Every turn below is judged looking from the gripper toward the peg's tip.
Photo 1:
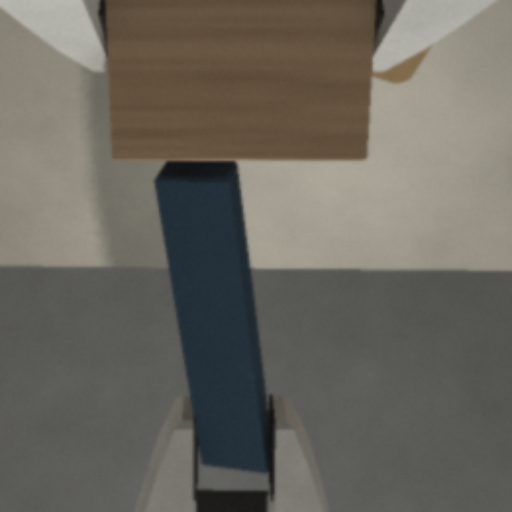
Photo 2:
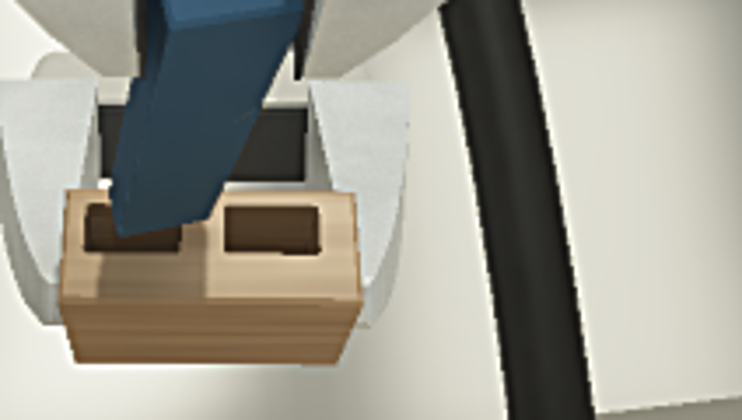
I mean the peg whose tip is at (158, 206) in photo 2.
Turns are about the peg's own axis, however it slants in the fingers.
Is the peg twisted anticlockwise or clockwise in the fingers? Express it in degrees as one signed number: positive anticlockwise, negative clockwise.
14
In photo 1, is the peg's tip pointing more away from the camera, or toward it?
toward
